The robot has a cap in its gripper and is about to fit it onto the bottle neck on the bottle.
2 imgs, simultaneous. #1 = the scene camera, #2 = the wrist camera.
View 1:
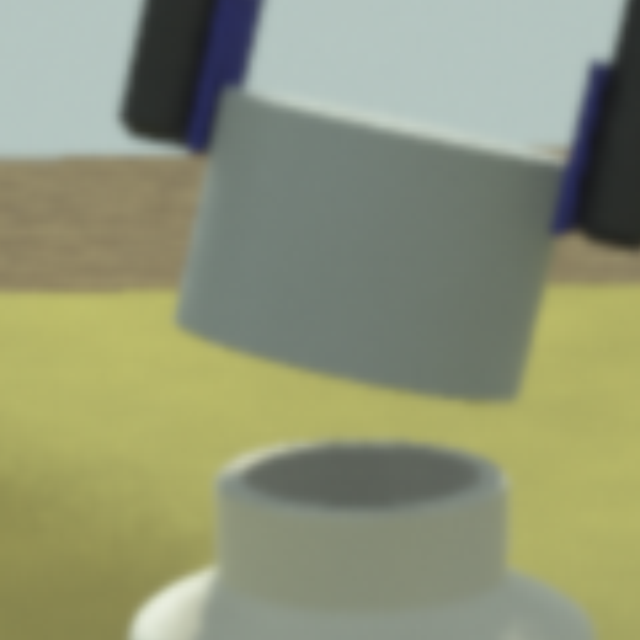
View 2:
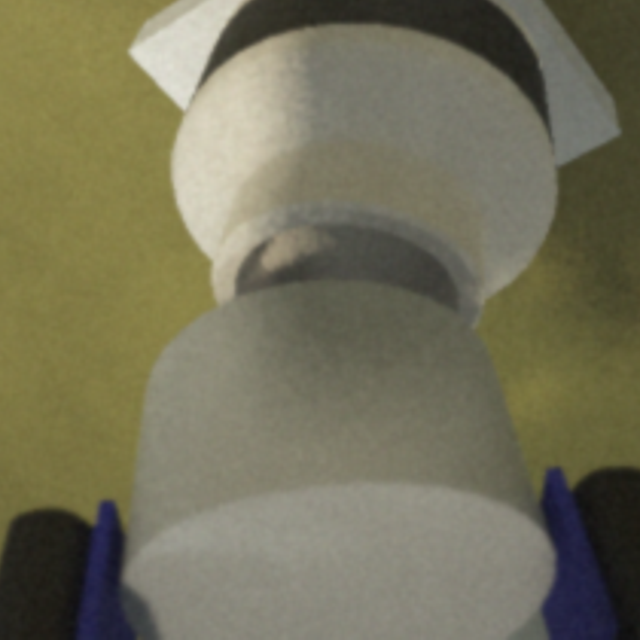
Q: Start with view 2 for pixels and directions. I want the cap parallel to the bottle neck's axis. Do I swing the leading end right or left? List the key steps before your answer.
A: Leading end at (322,410)
20 mm back along its center line: (335,550)
If it were straight, that would be at (294,564)
The difference has a component of 37.0 px right
At about 10.3 px/mm, that's 37.0 / 10.3 = 3.6 mm
Its tail end leans asin(3.6 / 20) = 10° that way, so its leading end points left
Final answer: right
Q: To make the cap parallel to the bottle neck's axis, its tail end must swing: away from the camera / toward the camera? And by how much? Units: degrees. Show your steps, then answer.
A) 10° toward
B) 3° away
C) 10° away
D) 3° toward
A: If it were straight, the cap would be seen about 57° from end-on
It's seen about 47° from end-on
Its tail end leans 57 - 47 = 10° toward the camera, so its leading end points away from the camera
Final answer: C
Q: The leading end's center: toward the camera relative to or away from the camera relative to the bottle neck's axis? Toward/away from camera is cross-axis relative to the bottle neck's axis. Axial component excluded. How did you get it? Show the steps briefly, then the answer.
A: View 2: leading end at (322,410), bottle neck at (345,302)
View 1: leading end at (345,360), bottle neck at (360,474)
Let g be the gap along the axis, d the offset away from view 2's camera, and s the offset to the right in view 2
s ≈ -0.6 mm
In view 2 it looks 12.8 mm out along the axis: 0.76 g + 0.65 d = 12.8
In view 1 it looks 12.8 mm out along the axis: 0.97 g - 0.25 d - 0.08 s = 12.8
Solving: g = 14.0 mm, d = 3.3 mm
Final answer: away
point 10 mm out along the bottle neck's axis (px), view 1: (360,389)
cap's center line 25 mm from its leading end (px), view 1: (395,141)
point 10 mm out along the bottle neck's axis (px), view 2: (335,367)
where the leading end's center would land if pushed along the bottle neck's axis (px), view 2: (337,318)
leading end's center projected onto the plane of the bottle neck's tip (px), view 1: (345,480)
